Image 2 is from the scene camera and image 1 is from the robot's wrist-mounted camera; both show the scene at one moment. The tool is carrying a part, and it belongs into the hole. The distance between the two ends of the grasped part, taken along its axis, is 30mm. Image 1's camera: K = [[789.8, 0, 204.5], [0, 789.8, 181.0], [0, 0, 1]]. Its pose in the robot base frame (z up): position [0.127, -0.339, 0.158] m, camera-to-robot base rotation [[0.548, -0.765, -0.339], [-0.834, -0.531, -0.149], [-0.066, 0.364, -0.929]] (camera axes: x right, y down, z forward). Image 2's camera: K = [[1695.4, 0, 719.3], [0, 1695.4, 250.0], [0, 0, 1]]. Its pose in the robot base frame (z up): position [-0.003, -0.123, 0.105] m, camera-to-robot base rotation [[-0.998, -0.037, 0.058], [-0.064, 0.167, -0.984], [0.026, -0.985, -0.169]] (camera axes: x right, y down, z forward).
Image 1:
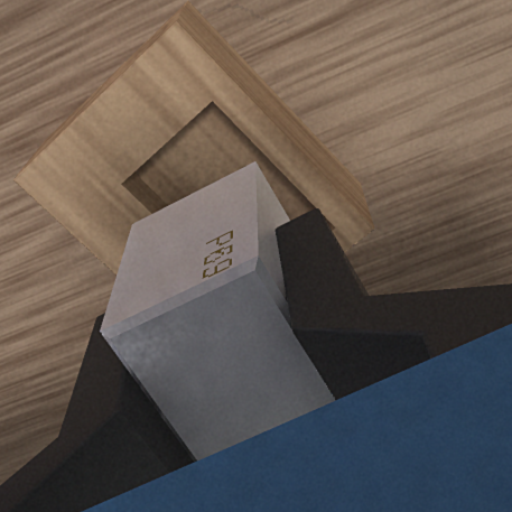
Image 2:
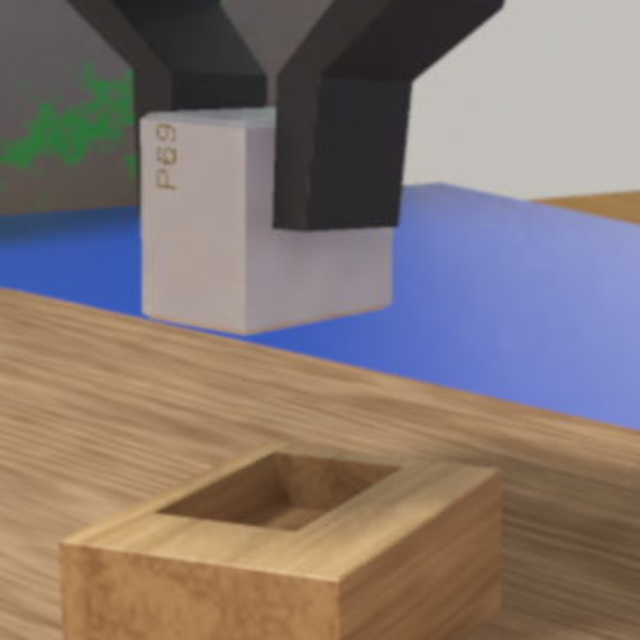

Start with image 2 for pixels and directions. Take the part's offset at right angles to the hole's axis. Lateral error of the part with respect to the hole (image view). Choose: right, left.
Left

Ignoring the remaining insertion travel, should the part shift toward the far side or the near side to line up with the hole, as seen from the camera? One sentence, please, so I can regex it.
It should shift toward the near side.

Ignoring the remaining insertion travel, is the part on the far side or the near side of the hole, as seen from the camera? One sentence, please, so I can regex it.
It is on the far side.

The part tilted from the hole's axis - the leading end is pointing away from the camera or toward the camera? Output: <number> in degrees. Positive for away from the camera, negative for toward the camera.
-1

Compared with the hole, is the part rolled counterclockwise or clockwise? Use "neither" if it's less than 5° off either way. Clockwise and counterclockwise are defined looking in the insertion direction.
Clockwise
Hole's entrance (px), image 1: (228,205)
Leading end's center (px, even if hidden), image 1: (243,271)
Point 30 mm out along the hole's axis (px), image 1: (220,285)
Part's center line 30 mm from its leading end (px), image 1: (242,396)
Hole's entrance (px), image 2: (284,489)
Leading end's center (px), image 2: (270,313)
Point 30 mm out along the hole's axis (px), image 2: (280,295)
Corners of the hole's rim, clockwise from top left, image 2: (152,512), (274,451), (403,467), (295,532)
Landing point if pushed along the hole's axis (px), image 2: (274,483)
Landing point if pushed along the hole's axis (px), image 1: (246,203)

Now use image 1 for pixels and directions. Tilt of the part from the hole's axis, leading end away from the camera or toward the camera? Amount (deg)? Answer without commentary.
Toward, 1°

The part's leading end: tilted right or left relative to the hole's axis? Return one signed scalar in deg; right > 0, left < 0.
-1
